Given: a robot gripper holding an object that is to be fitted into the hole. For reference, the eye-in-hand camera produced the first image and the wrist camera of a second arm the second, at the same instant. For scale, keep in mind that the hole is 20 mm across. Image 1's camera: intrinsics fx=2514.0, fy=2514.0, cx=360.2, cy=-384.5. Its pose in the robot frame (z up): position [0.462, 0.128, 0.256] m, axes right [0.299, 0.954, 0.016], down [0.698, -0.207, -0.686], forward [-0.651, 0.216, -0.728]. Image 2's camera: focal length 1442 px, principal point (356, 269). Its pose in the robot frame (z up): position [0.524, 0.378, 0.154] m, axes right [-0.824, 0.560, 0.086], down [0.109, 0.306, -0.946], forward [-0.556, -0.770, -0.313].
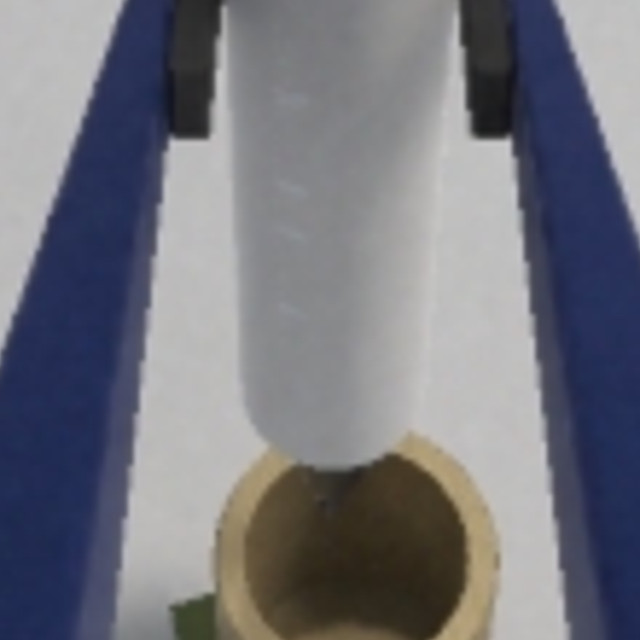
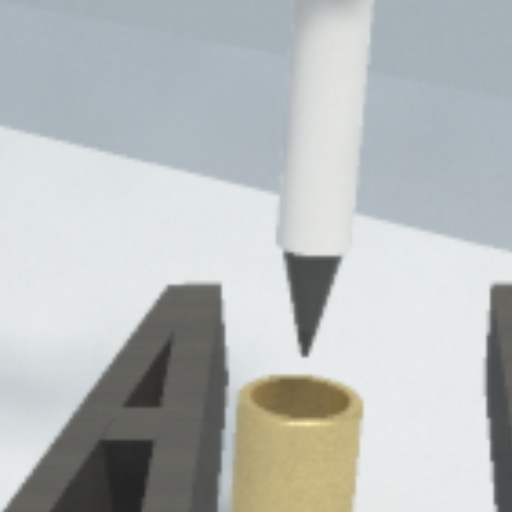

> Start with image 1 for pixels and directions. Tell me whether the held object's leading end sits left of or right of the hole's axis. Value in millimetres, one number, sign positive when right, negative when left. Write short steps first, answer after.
Leading end at (331, 506), hole at (356, 554)
Gap along the axis ≈ 8.2 mm
Pushed straight in, it lands at (330, 546)
Its miss has a component of 26.1 px left
Scale that way ≈ 11.36 px/mm
Offset = 26.1 / 11.36 = 2.3 mm
=> -2.3
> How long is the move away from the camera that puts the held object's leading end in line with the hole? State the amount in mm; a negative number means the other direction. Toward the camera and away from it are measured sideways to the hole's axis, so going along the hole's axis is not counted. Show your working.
Image 1: leading end at (331, 506), hole at (356, 554)
Image 2: leading end at (304, 355), hole at (300, 397)
Let g be the gap along the axis, d the offset away from image 1's camera, and s the offset to the right in image 1
s ≈ -2.3 mm
In image 1 it looks 3.8 mm out along the axis: 0.39 g + 0.92 d + 0.01 s = 3.8
In image 2 it looks 8.4 mm out along the axis: 0.92 g + 0.11 d - 0.38 s = 8.4
Solving: g = 8.1 mm, d = 0.7 mm
=> -0.7
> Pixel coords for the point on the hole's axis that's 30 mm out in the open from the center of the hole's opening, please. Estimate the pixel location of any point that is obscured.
(362, 397)
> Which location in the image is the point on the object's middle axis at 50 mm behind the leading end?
(336, 206)
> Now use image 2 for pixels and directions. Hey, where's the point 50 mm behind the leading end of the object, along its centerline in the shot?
(324, 111)
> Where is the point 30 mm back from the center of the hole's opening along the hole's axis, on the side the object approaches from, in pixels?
(312, 256)
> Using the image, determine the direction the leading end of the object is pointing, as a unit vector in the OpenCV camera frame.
[-0.09, 0.95, 0.31]
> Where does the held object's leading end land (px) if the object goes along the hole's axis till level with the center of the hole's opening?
(301, 393)
